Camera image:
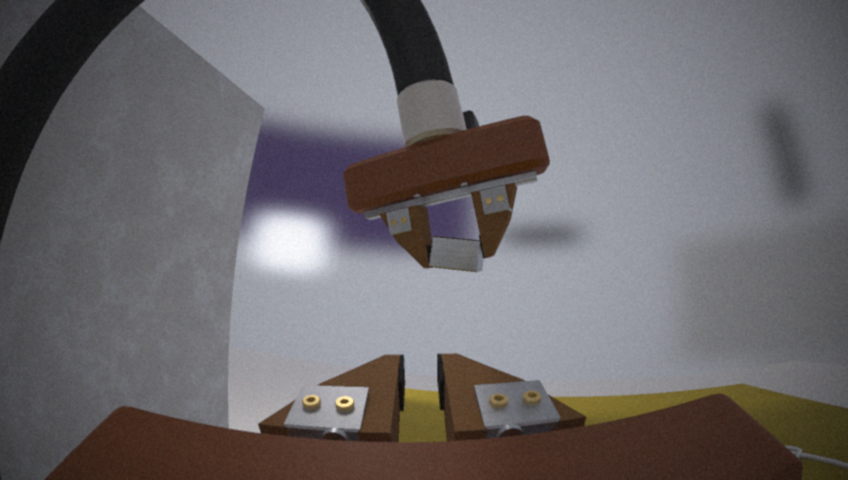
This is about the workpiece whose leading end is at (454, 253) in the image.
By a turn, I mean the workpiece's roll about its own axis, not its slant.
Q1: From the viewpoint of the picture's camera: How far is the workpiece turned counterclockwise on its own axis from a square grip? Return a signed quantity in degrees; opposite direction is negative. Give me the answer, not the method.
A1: -16
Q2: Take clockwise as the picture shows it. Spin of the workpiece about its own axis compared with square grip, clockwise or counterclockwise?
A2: Clockwise
